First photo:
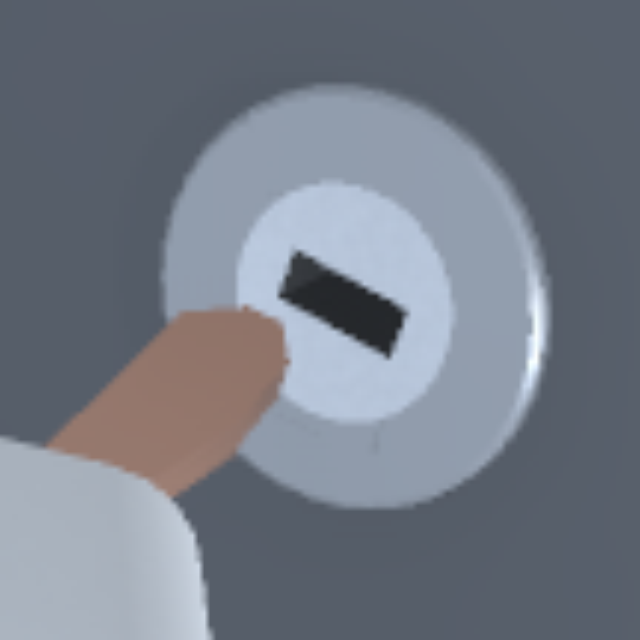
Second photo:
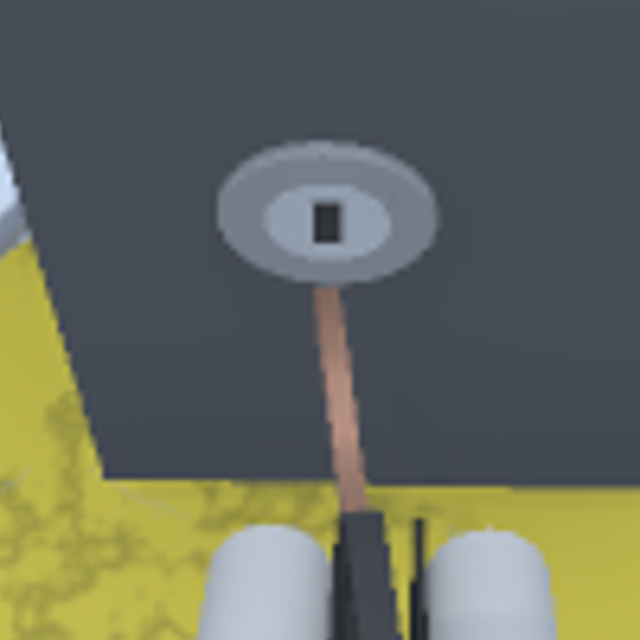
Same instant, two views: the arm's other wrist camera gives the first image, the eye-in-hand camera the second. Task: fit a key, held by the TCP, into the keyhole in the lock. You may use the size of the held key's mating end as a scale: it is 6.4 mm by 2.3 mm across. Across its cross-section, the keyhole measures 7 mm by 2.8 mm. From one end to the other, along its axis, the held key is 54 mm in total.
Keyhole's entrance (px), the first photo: (342, 303)
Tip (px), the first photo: (258, 333)
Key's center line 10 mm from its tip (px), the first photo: (174, 419)
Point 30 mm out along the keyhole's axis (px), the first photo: (31, 455)
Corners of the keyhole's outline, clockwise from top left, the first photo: (295, 248), (408, 310), (390, 359), (277, 297)
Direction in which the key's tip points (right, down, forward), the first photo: [0.47, -0.49, 0.73]
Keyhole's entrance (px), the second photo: (327, 223)
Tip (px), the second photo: (325, 293)
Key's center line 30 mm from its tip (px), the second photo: (359, 550)
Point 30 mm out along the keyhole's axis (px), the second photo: (316, 496)
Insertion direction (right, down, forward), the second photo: [0.02, -0.93, 0.37]
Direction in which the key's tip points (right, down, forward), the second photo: [-0.12, -0.86, 0.50]
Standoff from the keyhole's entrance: 8 mm
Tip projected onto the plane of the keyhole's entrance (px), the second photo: (327, 227)
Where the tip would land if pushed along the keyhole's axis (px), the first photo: (331, 298)
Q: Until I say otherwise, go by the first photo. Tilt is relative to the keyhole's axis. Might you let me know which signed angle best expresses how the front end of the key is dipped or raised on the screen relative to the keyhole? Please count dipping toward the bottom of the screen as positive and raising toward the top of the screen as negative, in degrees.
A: -11°
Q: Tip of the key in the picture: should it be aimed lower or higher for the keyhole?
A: lower
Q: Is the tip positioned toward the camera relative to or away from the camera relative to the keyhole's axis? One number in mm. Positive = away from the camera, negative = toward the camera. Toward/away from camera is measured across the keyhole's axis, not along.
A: 0
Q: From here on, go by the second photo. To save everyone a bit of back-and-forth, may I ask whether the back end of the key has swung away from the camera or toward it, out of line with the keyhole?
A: Toward
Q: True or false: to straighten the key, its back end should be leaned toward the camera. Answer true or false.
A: false
